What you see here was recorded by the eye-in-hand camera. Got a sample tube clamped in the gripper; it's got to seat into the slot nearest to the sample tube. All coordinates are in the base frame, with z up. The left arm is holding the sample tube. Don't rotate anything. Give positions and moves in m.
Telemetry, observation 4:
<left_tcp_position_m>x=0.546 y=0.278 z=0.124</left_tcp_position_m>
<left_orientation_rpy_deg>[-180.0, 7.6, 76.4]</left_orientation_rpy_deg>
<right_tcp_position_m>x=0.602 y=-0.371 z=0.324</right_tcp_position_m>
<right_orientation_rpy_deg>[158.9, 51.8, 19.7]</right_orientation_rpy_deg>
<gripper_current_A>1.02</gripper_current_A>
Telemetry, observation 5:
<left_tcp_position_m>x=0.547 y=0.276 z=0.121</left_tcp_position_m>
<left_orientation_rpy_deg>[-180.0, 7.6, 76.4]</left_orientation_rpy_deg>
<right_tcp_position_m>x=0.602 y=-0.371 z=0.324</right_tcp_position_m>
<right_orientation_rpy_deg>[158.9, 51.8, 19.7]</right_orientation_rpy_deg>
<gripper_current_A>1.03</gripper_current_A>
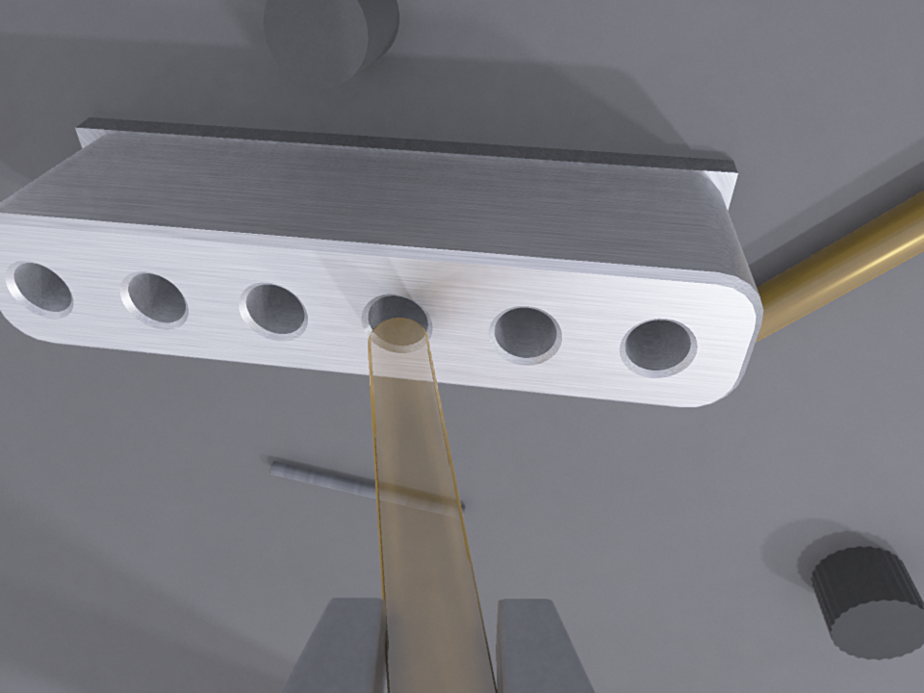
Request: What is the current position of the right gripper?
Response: x=0.602 y=-0.371 z=0.324
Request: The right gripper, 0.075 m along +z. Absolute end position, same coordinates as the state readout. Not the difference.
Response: x=0.602 y=-0.371 z=0.399
